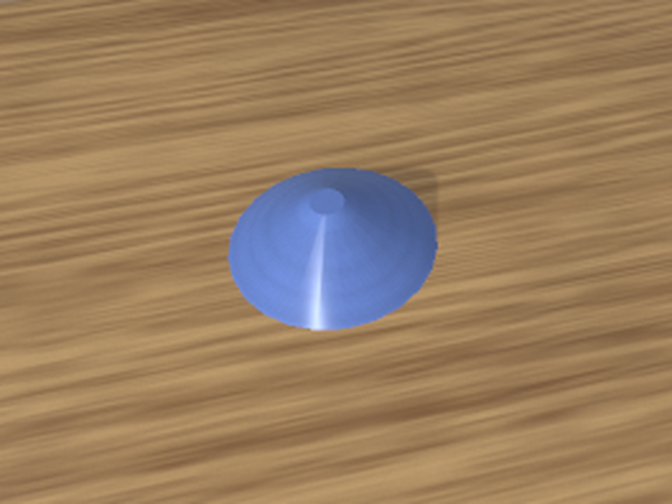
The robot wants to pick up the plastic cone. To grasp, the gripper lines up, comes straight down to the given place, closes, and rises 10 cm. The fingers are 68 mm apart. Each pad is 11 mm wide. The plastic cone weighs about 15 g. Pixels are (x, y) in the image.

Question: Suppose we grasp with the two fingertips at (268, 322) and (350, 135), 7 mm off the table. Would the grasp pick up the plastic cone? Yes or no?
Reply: No
